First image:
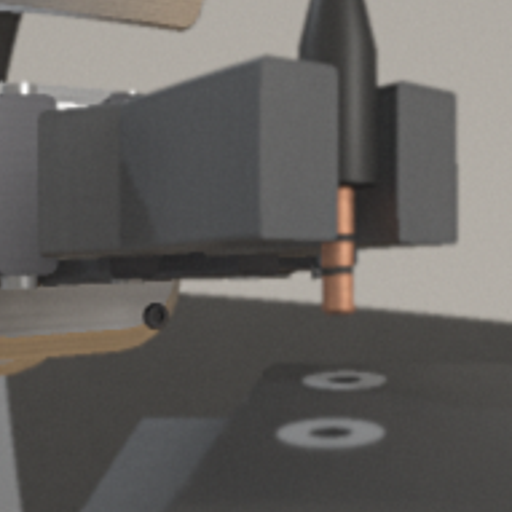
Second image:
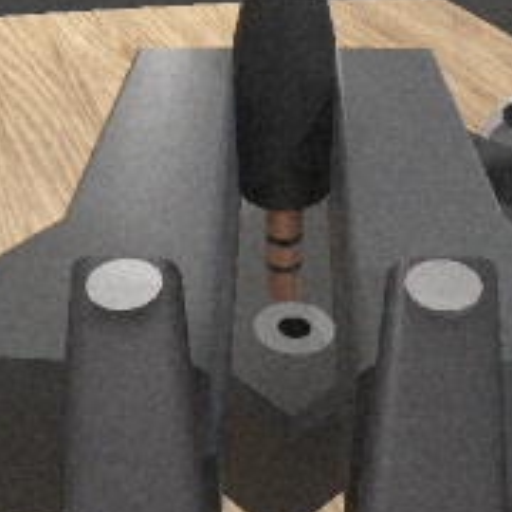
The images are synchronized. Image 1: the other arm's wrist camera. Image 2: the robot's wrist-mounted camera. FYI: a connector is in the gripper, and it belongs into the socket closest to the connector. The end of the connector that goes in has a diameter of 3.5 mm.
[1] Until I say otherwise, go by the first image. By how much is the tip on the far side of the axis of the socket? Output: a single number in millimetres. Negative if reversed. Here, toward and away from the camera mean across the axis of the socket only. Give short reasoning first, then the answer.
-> The first image: tip at (338, 314), socket at (344, 380)
The second image: tip at (283, 294), socket at (294, 327)
Let g be the gap along the axis, d the offset away from the first image's camera, and s the offset to the right in the first image
s ≈ -0.5 mm
In the first image it looks 7.2 mm out along the axis: 0.98 g + 0.2 d = 7.2
In the second image it looks 3.3 mm out along the axis: 0.77 g - 0.52 d + 0.39 s = 3.3
Solving: g = 6.7 mm, d = 3.2 mm
So: 3.2
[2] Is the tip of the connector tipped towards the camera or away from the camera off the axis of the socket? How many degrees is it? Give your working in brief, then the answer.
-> If it were straight, the connector would be seen about 83° from end-on
It's seen about 88° from end-on
Its back end leans 88 - 83 = 5° away from the camera, so its tip points towards the camera
So: towards, 5 degrees
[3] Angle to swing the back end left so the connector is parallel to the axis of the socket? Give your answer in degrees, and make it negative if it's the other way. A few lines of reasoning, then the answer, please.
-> Tip at (338, 314)
30 mm back along its center line: (337, 44)
If it were straight, that would be at (337, 38)
The difference has a component of 0.1 px right
At about 9.33 px/mm, that's 0.1 / 9.33 = 0.0 mm
Its back end leans asin(0.0 / 30) = 0° that way
So: 0
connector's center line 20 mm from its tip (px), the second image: (284, 129)
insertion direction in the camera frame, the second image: [-0.07, 0.89, 0.46]
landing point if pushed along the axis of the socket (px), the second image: (279, 342)
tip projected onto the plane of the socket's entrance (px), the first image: (339, 374)
